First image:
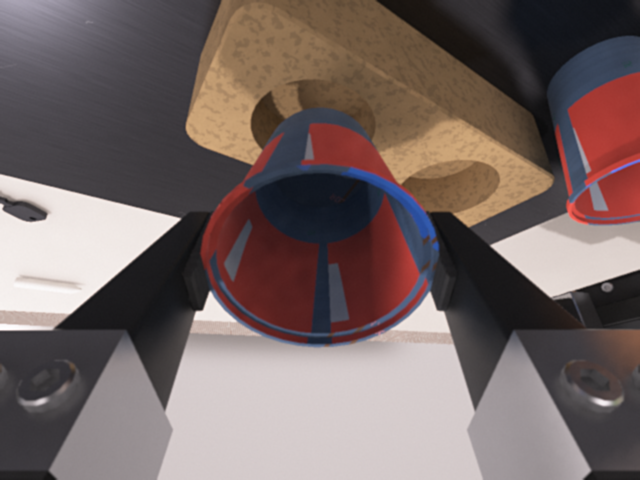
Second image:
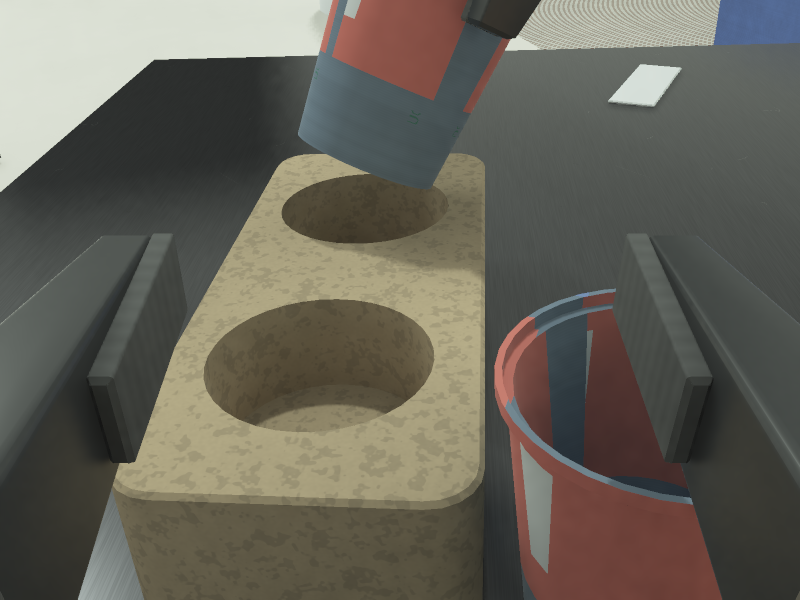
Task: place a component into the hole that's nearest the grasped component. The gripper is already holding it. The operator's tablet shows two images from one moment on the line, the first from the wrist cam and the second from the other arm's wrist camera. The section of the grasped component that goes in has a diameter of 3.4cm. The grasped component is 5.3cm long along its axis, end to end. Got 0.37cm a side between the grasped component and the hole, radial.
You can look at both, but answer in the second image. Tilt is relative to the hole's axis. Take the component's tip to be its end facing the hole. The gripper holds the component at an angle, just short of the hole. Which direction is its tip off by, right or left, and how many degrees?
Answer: Left, 25 degrees

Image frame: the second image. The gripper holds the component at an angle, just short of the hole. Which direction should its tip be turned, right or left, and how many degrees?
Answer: Right, 25 degrees

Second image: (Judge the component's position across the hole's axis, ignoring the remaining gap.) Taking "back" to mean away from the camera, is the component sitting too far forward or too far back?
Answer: too far forward

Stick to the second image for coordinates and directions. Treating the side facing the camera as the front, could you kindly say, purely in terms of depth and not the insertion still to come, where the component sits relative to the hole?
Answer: In front of it

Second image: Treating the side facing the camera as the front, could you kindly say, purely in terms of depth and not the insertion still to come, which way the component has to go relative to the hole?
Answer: Toward the back

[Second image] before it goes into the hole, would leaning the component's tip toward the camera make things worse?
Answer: yes

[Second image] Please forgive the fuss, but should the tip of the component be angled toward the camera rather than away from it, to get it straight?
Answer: No

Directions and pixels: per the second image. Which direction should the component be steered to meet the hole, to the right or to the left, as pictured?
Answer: It should be steered to the left.
